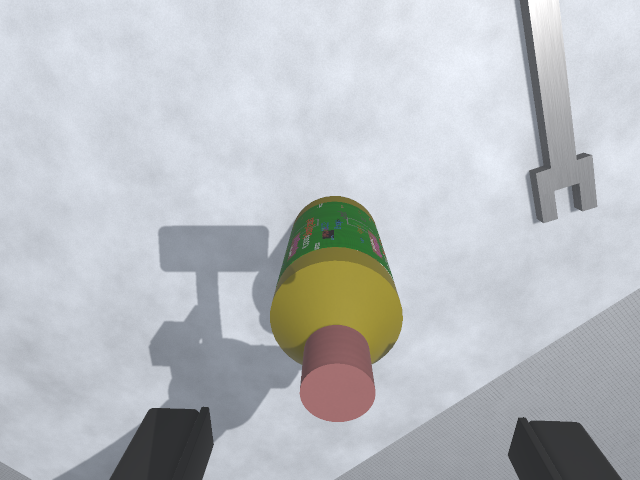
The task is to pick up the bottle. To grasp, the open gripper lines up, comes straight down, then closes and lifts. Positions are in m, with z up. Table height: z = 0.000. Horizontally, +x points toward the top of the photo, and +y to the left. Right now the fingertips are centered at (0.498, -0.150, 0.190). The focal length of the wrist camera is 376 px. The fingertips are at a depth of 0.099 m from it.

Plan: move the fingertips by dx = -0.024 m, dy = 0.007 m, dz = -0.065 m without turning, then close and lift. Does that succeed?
Yes.
